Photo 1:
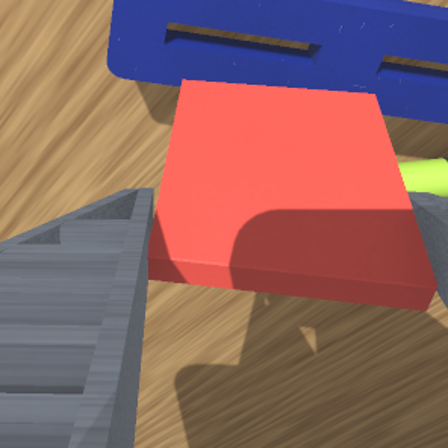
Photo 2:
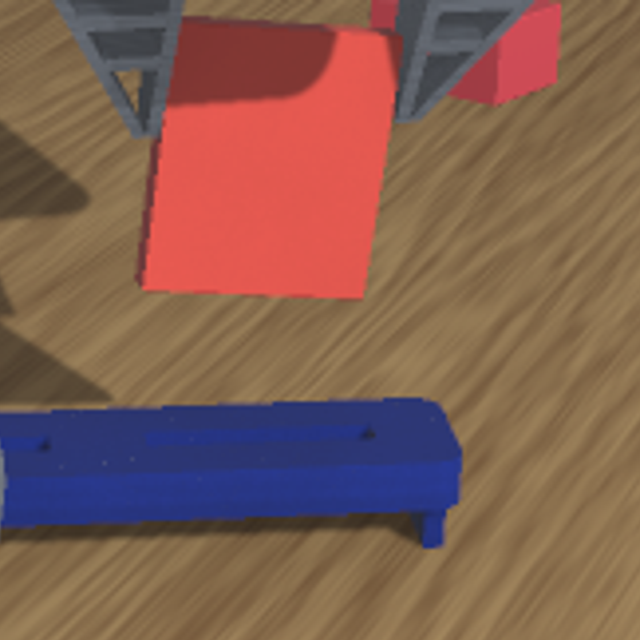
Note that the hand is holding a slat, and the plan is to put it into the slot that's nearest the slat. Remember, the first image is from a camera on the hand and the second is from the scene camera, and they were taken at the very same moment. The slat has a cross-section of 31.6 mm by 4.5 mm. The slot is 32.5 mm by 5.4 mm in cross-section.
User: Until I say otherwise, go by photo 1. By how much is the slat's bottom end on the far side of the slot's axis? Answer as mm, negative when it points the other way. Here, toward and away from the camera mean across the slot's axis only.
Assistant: -1.9
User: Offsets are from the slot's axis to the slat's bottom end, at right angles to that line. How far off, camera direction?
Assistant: 1.9 mm too close to the camera.
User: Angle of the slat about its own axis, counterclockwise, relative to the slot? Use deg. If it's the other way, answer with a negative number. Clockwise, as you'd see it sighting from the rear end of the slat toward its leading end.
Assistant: 9
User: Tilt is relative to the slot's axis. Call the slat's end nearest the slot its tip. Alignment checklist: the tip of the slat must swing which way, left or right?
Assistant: left
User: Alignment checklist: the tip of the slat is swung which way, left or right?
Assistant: right
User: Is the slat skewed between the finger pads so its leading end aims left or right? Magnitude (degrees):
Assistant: Right, 6°
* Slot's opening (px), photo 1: (243, 45)
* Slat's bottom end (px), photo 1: (275, 96)
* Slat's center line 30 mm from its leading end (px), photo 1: (283, 243)
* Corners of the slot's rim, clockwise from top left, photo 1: (167, 22), (322, 45), (314, 66), (163, 44)
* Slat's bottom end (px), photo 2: (249, 290)
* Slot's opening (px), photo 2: (259, 435)
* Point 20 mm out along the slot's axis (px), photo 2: (262, 297)
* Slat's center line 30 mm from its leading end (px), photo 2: (280, 68)
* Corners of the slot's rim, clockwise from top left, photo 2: (143, 432), (370, 424), (376, 438), (147, 446)
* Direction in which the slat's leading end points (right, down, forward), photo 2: [-0.11, 0.87, 0.48]
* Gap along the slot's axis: 22.2 mm
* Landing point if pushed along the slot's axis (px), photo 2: (246, 444)
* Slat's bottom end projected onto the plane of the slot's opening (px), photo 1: (257, 33)
